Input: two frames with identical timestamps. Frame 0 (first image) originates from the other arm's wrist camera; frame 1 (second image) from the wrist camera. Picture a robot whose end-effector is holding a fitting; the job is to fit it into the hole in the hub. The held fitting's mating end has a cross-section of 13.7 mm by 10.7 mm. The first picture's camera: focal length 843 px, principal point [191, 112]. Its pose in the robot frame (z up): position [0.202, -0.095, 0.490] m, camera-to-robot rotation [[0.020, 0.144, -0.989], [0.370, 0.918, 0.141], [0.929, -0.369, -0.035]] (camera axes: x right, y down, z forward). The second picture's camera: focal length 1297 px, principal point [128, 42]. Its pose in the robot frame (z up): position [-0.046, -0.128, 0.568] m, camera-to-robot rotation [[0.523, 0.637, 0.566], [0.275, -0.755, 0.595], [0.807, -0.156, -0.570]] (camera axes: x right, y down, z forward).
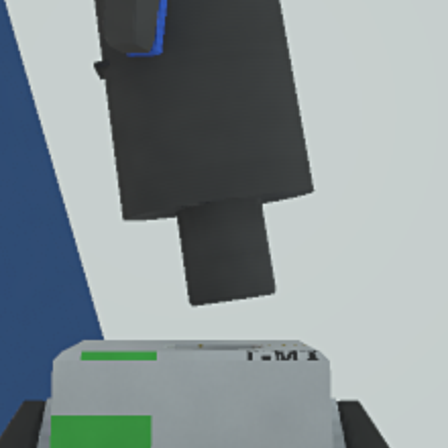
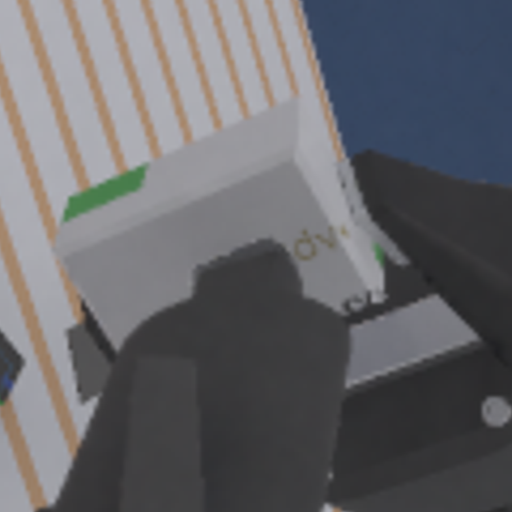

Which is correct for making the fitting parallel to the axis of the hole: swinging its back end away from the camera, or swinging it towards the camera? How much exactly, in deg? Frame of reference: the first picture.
0 degrees
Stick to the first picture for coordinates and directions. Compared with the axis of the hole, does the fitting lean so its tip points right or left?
Right
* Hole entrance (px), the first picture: [214, 346]
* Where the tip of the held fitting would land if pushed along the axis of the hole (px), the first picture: [233, 344]
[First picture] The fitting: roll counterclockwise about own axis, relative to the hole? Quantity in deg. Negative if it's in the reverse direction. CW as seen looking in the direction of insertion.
-2
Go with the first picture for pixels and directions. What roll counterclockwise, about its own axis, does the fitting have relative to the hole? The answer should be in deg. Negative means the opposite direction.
-2
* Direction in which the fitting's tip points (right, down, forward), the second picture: [0.26, -0.43, 0.86]
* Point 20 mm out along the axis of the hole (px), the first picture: [213, 212]
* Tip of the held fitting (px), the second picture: [252, 282]
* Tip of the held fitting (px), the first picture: [233, 300]
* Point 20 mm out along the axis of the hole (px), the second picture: [235, 370]
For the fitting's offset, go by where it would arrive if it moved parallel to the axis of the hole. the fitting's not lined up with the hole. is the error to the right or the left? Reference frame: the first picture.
to the right
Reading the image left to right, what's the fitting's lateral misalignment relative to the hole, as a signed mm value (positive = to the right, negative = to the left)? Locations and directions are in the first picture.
+2.9 mm
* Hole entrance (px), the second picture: [243, 279]
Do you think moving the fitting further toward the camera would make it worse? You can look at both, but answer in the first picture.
No
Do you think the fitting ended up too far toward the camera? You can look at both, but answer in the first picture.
No
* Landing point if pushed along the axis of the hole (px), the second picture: [254, 255]
